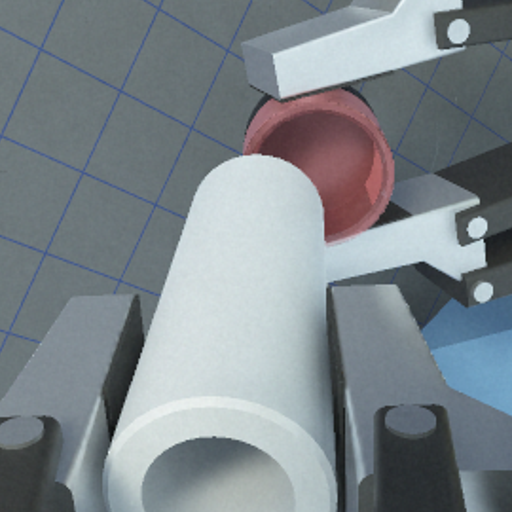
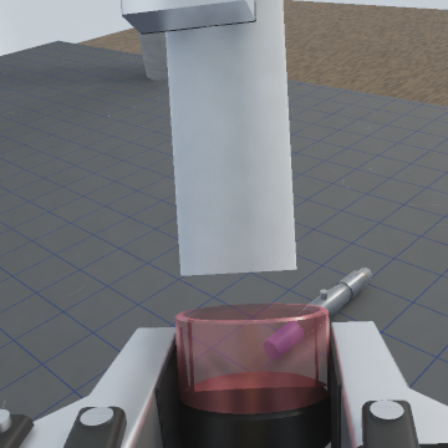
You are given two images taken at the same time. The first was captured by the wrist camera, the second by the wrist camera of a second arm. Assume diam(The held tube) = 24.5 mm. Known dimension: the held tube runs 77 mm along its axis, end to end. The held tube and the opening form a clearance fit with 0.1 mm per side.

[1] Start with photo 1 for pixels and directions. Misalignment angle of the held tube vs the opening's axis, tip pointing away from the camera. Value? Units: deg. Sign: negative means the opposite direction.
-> -1
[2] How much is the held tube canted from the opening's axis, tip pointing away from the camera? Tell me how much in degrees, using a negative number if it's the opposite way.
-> -1
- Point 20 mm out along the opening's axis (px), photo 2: [247, 205]
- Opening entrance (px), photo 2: [252, 311]
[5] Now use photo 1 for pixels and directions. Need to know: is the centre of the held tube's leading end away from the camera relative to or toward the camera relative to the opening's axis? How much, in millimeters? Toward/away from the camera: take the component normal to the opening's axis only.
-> Away, 4.8 mm
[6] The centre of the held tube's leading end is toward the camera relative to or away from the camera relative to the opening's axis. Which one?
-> Away
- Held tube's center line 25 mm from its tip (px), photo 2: [232, 153]
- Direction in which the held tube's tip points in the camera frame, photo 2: [0.05, 1.00, 0.06]
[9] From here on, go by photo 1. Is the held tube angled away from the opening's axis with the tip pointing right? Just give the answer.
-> Yes
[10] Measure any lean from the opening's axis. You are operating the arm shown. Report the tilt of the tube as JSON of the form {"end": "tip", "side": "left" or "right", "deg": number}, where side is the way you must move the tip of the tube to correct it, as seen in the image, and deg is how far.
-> {"end": "tip", "side": "left", "deg": 2}
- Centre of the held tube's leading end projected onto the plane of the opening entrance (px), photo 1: [257, 205]
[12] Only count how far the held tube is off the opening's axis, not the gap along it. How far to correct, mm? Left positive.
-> -11.6 mm
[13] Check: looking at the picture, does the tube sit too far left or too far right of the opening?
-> Too far left
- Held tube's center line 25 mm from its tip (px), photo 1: [248, 277]
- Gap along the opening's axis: 6.9 mm
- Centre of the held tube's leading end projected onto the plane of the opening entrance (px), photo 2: [240, 305]
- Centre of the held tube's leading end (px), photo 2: [239, 272]
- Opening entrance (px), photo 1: [317, 177]
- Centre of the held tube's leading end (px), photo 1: [257, 217]
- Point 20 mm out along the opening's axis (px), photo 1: [323, 214]
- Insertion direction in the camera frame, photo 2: [0.04, 0.99, 0.10]
